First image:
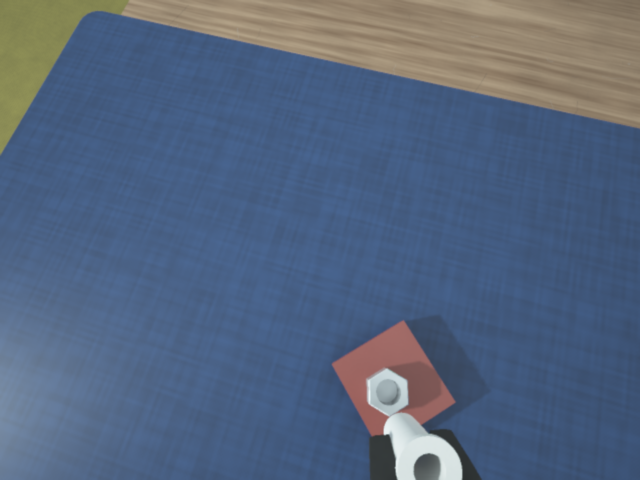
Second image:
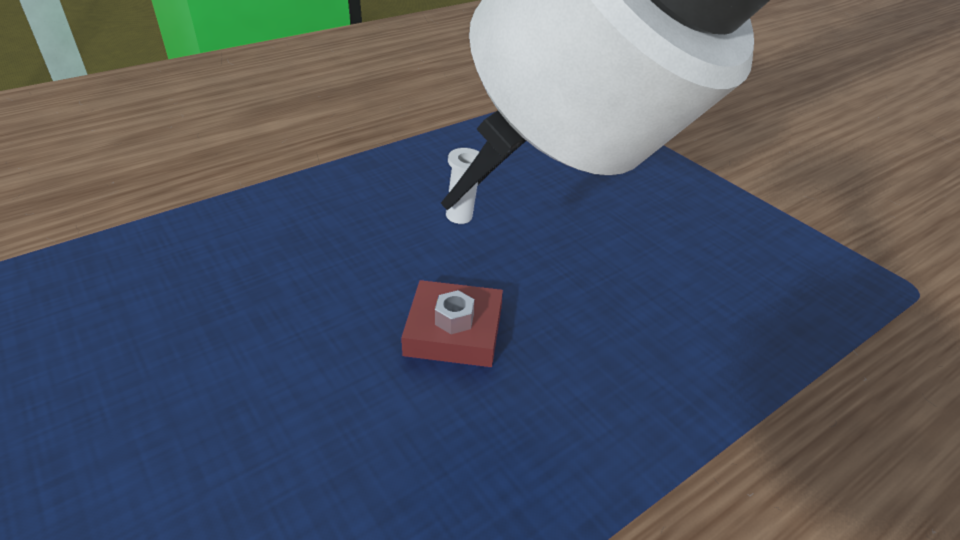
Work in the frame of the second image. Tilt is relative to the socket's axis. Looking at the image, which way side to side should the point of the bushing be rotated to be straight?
Right

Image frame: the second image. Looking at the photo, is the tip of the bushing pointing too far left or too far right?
It's pointing too far left.

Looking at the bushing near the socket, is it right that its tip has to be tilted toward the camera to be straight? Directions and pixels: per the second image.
Yes

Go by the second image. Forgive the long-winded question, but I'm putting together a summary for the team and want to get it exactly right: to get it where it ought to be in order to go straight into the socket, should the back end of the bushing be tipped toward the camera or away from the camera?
Away

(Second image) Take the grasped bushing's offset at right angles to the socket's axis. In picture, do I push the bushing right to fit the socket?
No

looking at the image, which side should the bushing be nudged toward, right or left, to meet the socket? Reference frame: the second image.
left

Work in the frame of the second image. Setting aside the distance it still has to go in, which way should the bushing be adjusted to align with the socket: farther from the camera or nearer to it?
Farther

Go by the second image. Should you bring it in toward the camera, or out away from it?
Out away from it
